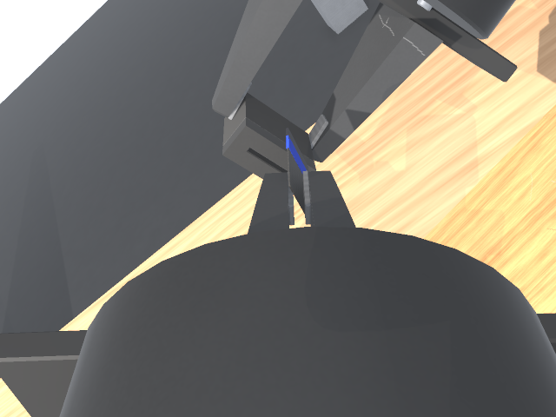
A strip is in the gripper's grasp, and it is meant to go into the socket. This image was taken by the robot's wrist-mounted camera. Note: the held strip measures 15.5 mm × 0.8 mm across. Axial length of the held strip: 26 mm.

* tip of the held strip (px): (297, 148)
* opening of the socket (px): (270, 163)
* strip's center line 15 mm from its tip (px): (299, 179)
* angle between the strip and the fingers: 0°
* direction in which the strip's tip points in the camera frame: [-0.01, -0.66, 0.75]
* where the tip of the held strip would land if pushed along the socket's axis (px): (296, 144)

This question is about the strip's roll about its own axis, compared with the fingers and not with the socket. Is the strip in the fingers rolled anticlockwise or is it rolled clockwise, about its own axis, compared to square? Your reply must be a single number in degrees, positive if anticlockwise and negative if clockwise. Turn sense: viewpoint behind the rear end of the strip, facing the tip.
21

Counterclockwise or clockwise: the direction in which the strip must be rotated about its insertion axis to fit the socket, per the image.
counterclockwise

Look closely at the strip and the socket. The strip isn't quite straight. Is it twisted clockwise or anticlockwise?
clockwise

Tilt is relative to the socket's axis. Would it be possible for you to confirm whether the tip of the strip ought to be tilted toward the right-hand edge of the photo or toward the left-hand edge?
It ought to be tilted toward the left-hand edge.

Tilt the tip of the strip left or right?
Left

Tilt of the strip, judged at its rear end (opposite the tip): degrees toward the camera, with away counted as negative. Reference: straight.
-4°

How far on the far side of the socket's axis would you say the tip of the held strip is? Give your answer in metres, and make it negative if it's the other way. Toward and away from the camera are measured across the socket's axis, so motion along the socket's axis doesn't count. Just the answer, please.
-0.005

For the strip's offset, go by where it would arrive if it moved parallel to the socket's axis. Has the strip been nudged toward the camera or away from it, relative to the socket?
Toward it
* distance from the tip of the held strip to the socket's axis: 0.010 m
